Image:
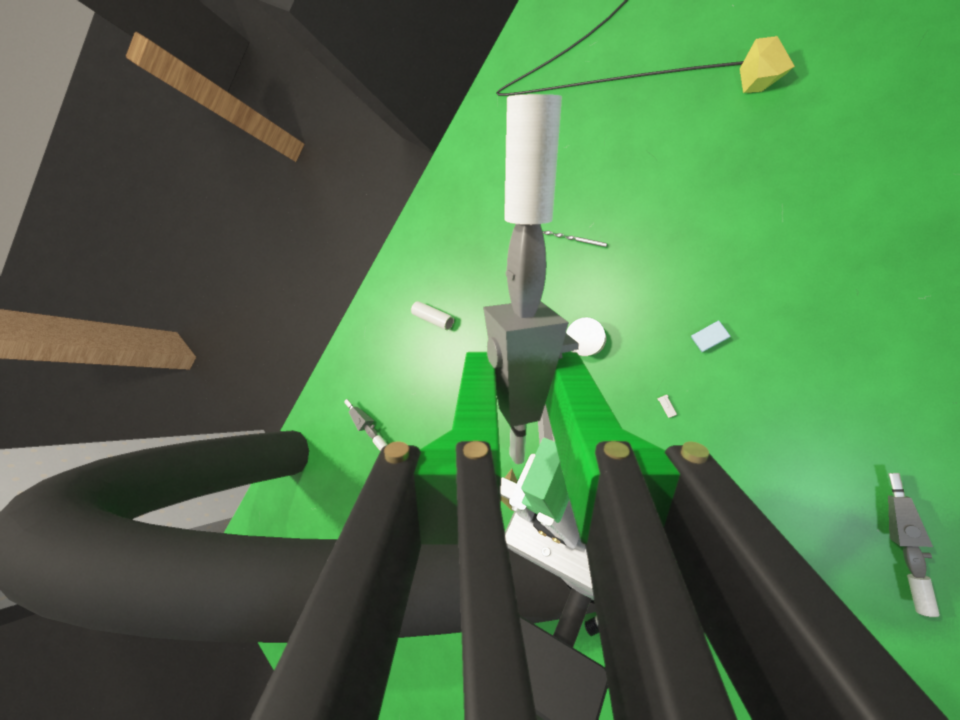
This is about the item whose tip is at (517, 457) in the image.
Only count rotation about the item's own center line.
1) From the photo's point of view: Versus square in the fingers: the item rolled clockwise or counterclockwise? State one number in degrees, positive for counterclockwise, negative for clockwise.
18
